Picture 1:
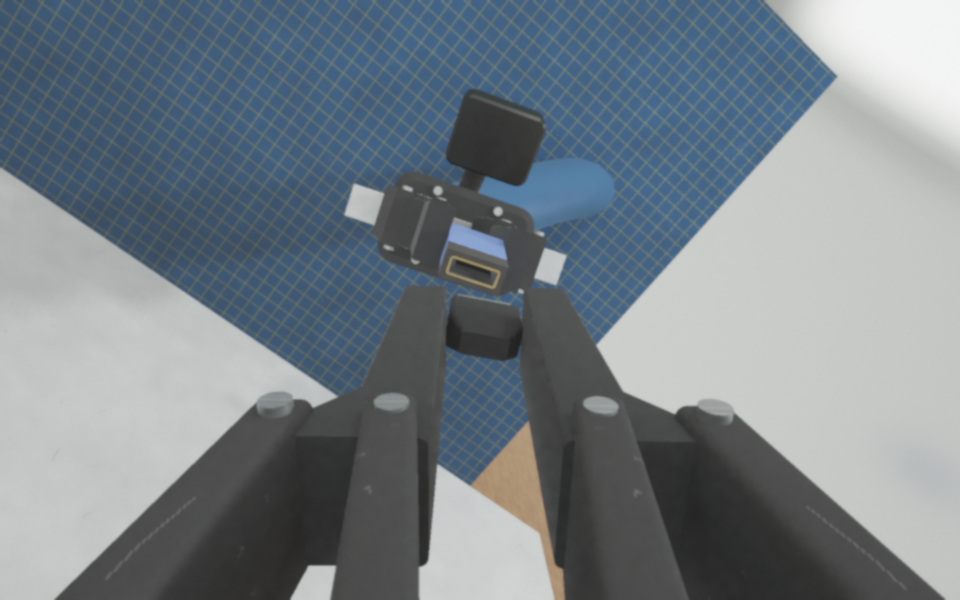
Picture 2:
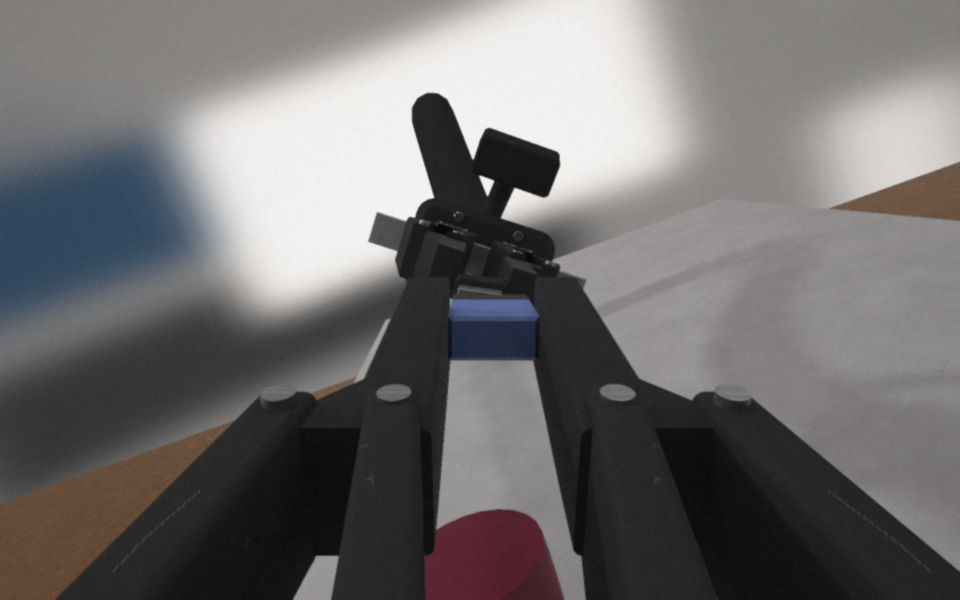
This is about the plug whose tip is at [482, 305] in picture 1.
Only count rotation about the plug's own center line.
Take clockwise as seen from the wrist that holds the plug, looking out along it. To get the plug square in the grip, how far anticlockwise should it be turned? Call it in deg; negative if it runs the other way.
+10
